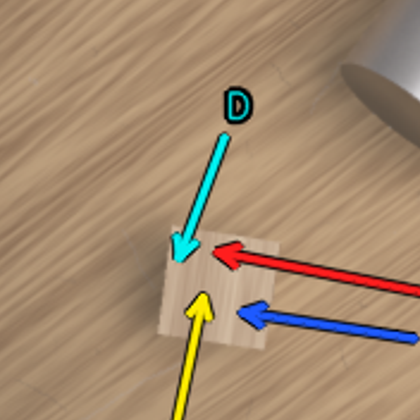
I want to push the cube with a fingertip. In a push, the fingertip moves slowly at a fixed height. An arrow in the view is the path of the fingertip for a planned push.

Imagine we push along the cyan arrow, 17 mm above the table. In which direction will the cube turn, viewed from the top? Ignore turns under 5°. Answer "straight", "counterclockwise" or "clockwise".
counterclockwise
